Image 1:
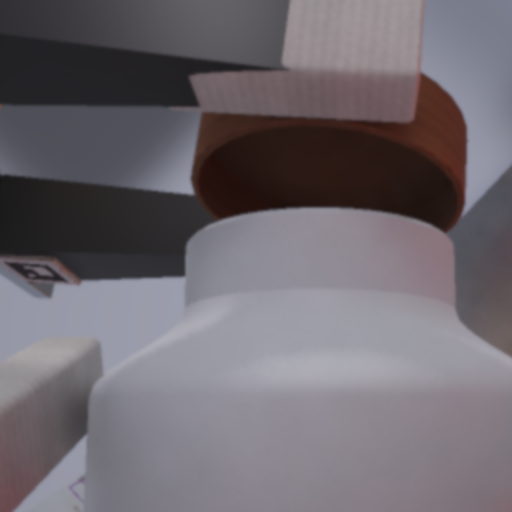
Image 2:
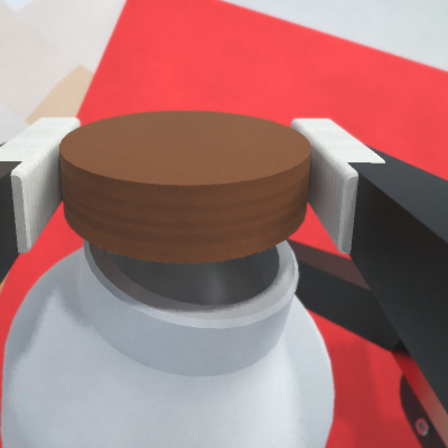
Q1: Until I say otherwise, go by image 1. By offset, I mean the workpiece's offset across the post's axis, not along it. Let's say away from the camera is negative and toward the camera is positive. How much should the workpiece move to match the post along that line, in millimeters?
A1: +3.3 mm
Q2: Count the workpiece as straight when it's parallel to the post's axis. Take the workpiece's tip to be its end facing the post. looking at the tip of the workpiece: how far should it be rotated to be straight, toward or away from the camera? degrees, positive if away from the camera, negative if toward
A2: +9°
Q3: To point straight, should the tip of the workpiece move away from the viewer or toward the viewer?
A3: away
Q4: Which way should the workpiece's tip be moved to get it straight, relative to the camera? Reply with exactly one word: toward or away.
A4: away
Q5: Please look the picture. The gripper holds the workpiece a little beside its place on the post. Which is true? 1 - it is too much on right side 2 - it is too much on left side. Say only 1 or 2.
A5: 1
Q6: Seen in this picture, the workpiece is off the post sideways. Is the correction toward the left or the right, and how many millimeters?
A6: Toward the left, 1.3 mm
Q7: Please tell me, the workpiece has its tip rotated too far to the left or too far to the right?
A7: Too far to the left.
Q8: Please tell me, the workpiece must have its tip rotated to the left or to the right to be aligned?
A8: To the right.
